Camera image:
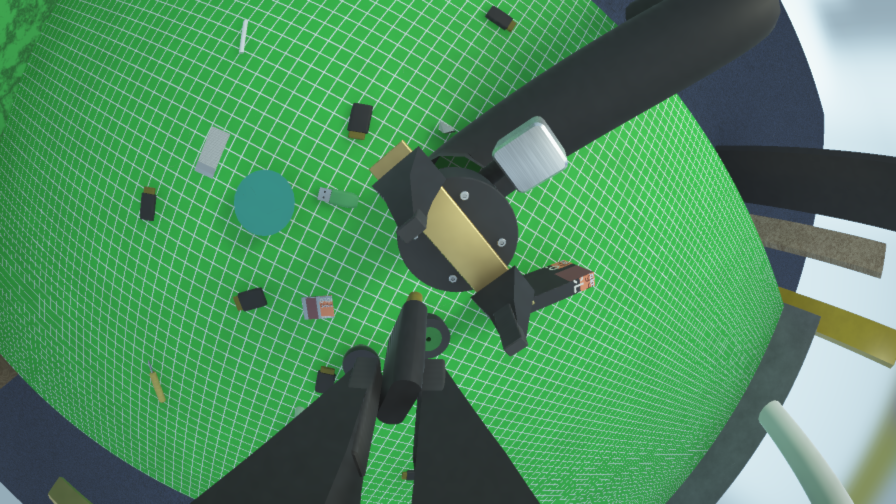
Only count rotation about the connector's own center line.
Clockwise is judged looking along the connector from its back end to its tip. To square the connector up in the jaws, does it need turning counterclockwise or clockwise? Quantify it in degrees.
counterclockwise, 22°
